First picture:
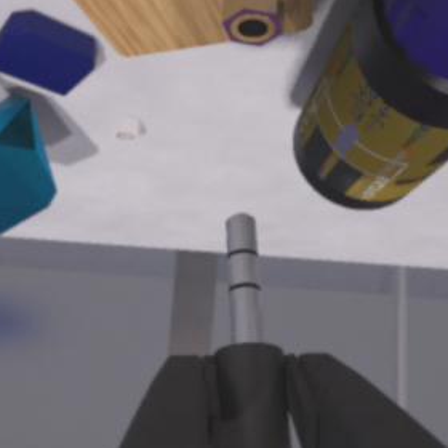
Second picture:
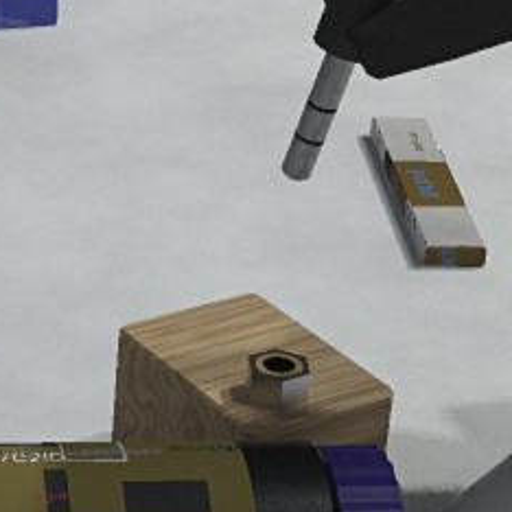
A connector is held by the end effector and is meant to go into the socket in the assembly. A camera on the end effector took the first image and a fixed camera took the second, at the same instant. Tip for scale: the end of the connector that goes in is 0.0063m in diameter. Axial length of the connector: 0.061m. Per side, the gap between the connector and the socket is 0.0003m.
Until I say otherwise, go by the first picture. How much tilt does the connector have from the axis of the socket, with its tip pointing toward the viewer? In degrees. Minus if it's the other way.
-13
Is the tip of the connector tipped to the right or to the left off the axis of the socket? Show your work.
Tip at (240, 218)
30 mm back along its center line: (248, 354)
If it were straight, that would be at (231, 360)
The difference has a component of 16.2 px to the right
At about 5.15 px/mm, that's 16.2 / 5.15 = 3.1 mm
Its rear end leans asin(3.1 / 30) = 6° that way, so its tip points to the left
Final answer: left
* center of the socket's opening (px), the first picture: (252, 28)
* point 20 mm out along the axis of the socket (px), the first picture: (247, 108)
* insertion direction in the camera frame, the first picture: [0.08, -0.97, 0.23]
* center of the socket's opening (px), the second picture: (279, 364)
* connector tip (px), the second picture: (294, 175)
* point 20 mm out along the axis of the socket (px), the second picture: (287, 282)
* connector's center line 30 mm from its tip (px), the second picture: (345, 47)
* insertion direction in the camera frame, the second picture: [0.00, 0.87, 0.49]
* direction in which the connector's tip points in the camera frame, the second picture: [-0.23, 0.81, 0.54]
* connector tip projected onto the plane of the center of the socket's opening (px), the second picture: (274, 365)
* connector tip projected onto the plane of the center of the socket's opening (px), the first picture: (252, 31)
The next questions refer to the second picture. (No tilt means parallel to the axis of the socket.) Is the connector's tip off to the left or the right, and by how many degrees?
The left, 14°
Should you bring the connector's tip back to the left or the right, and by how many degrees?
The right, 14°
